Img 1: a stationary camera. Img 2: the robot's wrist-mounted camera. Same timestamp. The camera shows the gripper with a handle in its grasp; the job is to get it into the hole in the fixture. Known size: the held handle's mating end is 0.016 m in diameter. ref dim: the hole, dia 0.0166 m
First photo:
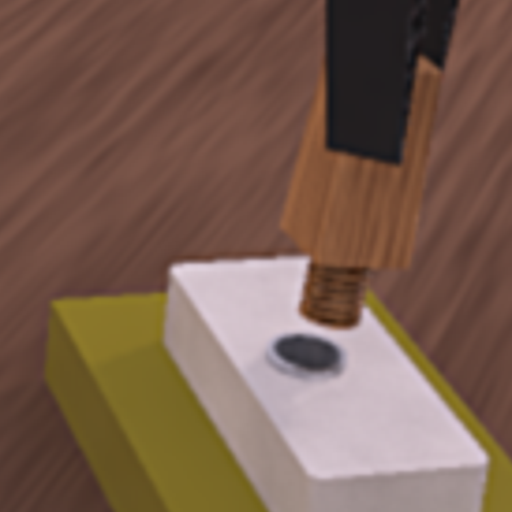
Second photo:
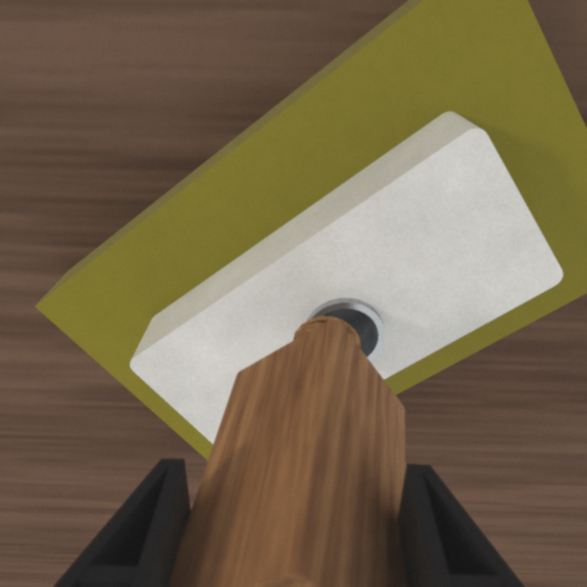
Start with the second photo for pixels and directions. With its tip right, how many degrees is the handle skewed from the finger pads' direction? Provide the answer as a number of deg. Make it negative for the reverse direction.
7
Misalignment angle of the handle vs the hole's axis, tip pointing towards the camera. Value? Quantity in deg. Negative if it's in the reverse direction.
-4
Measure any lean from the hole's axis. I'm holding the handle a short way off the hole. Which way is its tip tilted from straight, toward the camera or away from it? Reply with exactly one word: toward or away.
away
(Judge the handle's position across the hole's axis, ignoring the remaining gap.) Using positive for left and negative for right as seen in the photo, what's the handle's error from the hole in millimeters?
+4 mm
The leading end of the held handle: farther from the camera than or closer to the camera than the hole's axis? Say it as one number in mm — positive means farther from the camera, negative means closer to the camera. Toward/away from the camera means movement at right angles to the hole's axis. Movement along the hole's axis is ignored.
-4
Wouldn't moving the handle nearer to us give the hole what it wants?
No
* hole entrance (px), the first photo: (307, 351)
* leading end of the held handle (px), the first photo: (328, 317)
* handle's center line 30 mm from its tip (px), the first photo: (353, 202)
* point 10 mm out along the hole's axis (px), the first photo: (311, 315)
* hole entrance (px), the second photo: (344, 337)
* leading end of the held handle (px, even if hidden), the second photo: (327, 344)
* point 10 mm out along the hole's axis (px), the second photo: (347, 361)
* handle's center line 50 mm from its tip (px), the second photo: (298, 526)
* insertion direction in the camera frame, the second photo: [0.02, -0.48, 0.88]
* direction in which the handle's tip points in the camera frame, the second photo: [0.14, -0.42, 0.89]
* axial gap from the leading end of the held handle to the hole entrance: 8 mm
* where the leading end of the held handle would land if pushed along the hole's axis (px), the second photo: (325, 326)
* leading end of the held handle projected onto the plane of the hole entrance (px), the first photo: (324, 346)
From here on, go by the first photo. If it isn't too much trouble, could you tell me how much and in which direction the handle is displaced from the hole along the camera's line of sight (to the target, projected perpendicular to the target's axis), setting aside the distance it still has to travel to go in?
4 mm away from the camera
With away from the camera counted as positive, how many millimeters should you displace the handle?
-4 mm
